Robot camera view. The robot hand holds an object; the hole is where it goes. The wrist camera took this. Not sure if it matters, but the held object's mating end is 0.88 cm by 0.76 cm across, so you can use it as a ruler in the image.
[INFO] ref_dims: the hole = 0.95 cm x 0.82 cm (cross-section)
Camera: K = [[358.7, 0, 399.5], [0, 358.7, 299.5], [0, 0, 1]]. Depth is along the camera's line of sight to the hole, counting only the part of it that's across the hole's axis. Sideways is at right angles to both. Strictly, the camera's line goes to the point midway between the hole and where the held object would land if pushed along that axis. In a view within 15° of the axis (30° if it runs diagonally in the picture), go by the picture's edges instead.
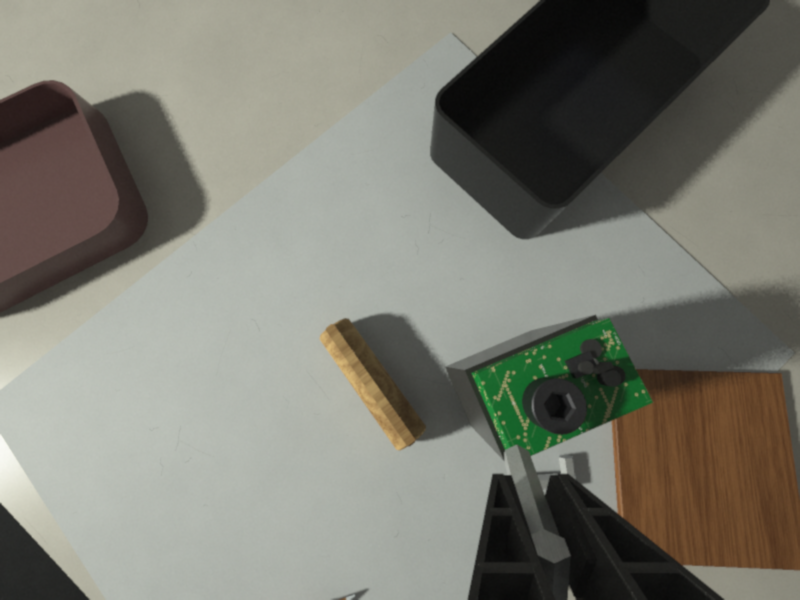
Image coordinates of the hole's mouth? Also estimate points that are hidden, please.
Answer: (559, 406)
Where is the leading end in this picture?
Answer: (516, 455)
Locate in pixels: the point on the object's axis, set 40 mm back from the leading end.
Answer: (549, 566)
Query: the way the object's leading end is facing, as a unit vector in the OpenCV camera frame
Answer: [0.14, -0.18, 0.97]
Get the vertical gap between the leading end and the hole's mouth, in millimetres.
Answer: 7.9 mm
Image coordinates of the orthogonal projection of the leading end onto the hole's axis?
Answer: (569, 409)
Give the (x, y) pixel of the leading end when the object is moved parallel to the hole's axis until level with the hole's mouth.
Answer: (509, 449)
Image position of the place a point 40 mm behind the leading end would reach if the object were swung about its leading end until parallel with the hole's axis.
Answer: (570, 504)
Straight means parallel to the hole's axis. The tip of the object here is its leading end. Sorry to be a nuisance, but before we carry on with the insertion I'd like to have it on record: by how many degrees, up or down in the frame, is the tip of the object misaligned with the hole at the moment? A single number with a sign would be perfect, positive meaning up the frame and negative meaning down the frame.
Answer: +21°
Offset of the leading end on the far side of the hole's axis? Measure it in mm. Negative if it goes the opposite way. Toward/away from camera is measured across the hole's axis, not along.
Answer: -9.4
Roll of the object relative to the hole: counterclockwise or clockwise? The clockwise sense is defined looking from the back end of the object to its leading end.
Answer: Clockwise
